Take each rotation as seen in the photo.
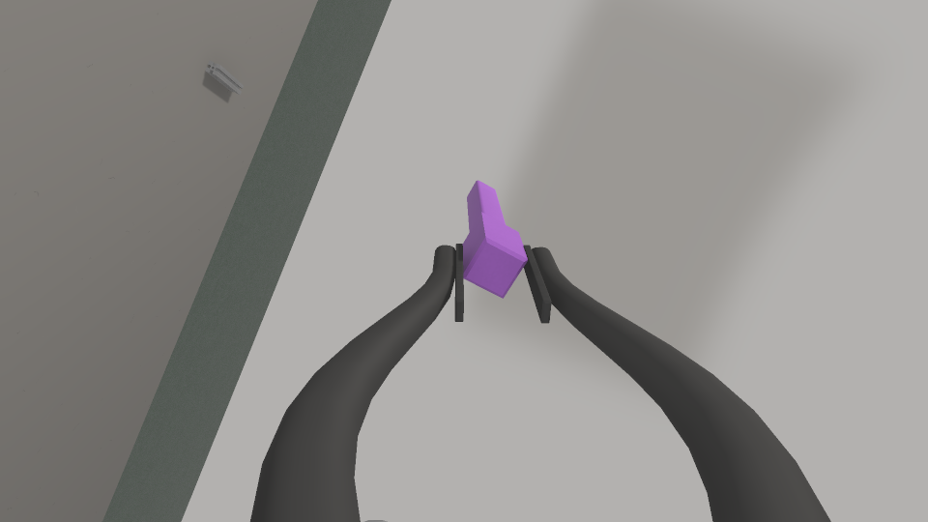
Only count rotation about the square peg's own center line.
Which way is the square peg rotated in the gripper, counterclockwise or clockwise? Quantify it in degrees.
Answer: 28 degrees clockwise

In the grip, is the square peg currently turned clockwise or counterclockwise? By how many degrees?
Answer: 28 degrees clockwise
